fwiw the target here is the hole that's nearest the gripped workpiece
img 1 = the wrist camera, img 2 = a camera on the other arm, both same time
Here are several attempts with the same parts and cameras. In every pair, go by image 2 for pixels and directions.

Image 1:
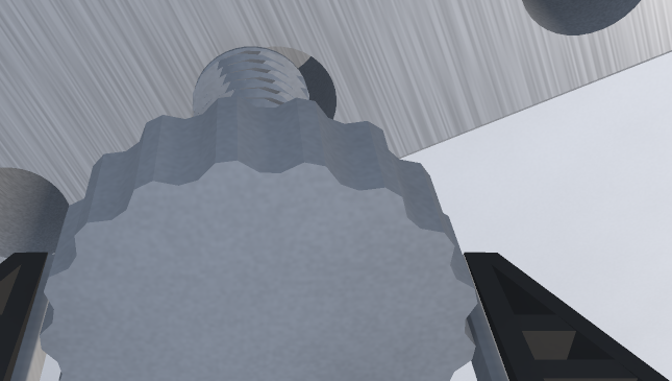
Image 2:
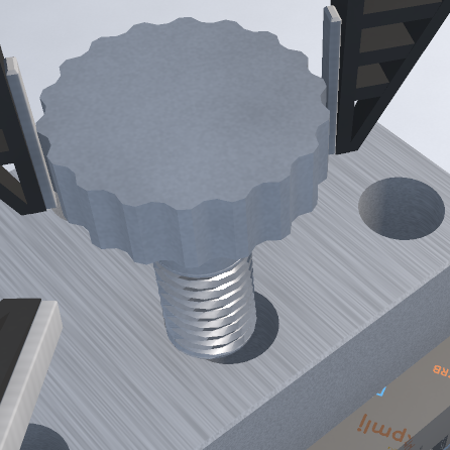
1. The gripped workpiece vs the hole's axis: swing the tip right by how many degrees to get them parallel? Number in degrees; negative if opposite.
0
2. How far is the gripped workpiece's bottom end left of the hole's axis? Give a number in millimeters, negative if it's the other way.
4.2
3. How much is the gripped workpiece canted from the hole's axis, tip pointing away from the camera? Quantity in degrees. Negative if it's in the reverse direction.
0
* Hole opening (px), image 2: (230, 324)
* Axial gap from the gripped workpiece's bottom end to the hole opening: 0.1 mm

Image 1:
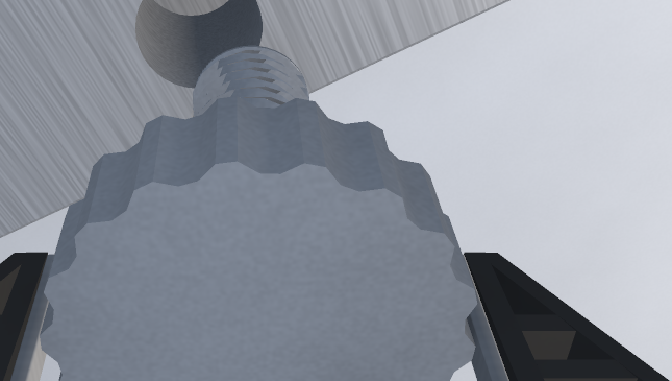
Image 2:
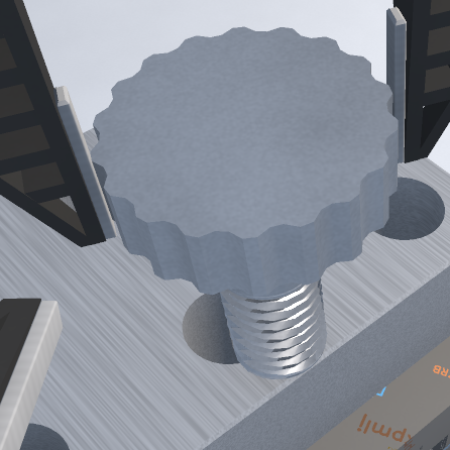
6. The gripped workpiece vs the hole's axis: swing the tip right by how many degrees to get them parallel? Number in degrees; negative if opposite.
-5
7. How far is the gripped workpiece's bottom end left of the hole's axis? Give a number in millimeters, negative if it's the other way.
-10.1
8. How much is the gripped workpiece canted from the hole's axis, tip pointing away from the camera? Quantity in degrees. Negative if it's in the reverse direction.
1
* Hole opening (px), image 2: (230, 324)
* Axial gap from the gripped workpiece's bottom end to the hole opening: 4.4 mm

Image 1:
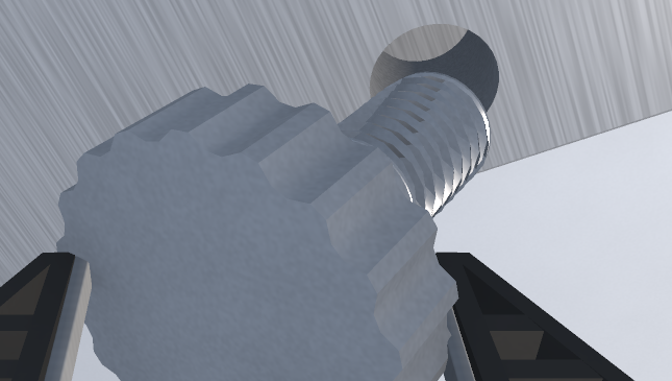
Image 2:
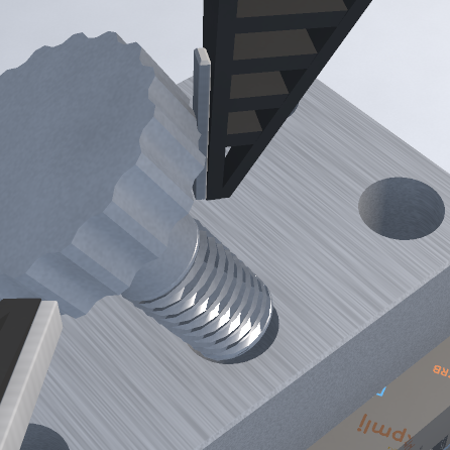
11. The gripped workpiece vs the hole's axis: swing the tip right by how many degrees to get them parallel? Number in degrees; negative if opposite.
-29
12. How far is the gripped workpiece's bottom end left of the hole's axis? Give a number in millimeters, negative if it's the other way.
-0.8
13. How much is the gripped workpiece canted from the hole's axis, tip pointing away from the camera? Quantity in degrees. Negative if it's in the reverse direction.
4
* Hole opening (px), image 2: (230, 324)
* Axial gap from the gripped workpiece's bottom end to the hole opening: 7.3 mm

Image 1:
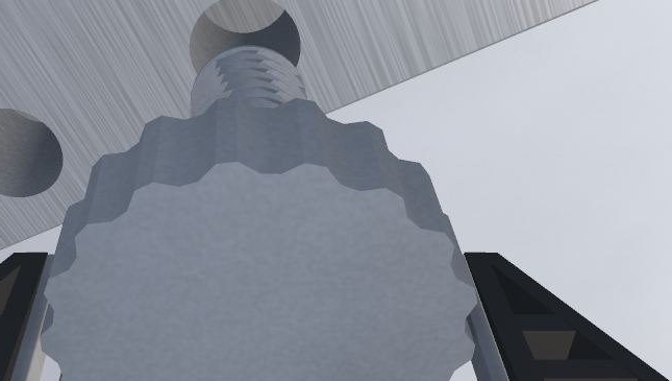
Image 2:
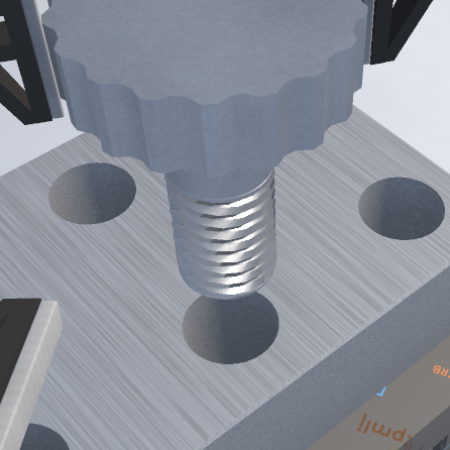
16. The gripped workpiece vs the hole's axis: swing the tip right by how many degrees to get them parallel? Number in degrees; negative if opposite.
0
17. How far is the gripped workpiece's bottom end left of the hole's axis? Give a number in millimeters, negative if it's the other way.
-0.4
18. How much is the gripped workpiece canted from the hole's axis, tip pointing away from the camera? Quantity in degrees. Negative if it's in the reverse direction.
0
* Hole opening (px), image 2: (230, 324)
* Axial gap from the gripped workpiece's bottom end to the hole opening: 20.1 mm
